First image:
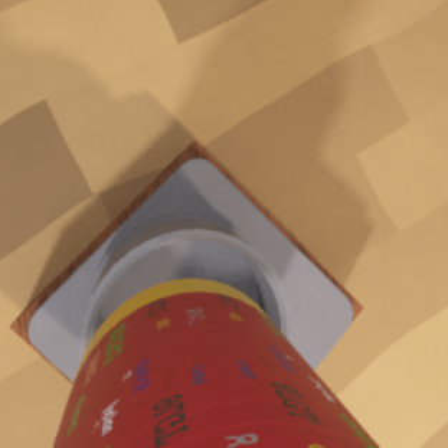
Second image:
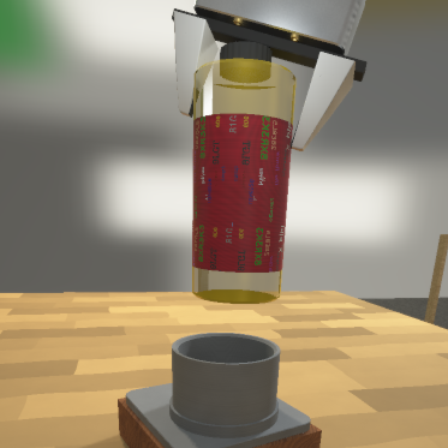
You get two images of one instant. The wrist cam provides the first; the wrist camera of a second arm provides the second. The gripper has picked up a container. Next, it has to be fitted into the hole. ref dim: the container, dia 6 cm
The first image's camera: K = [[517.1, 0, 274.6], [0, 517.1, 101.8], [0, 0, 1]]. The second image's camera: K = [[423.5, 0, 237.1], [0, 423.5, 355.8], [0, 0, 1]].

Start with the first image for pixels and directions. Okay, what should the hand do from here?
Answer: Move the container 5.4 mm to the right. Then slide it straight in.
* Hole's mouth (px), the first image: (191,337)
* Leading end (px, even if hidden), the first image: (184,384)
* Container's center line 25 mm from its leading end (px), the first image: (192,425)
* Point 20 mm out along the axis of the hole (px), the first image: (196,357)
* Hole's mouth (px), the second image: (226,346)
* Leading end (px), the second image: (236,295)
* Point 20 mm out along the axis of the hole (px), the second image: (227,318)
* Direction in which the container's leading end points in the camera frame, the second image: [-0.04, 0.95, 0.31]
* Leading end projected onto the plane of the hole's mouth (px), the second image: (234,346)
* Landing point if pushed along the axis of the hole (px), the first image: (176,344)
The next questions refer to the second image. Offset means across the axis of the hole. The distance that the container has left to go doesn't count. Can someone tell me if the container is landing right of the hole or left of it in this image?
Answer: It's landing right of it.
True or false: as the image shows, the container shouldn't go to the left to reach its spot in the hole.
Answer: False
